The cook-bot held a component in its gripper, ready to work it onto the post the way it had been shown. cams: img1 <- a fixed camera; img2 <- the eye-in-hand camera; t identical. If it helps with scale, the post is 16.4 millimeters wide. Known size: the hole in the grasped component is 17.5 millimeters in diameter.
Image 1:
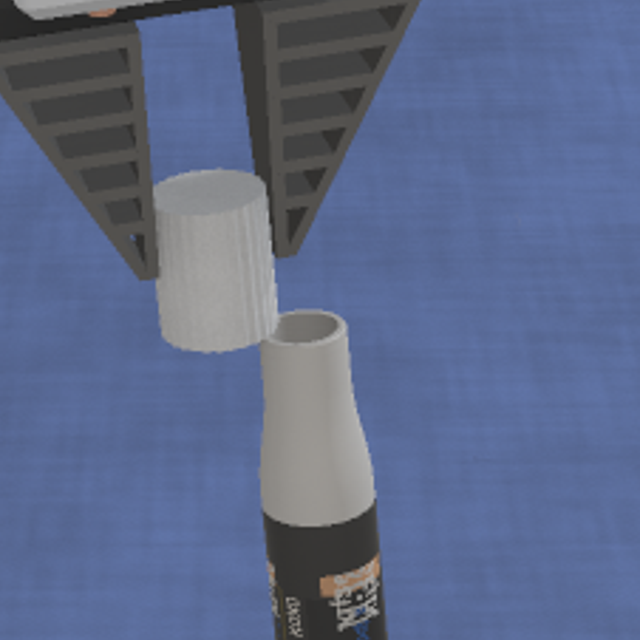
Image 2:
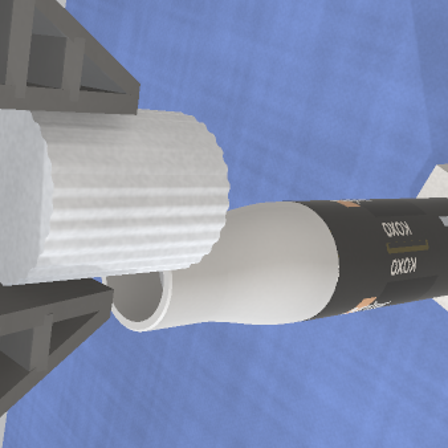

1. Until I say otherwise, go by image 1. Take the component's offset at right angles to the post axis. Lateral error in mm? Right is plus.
-15.1 mm

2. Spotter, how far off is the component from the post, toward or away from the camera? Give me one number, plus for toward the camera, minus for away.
-3.6 mm
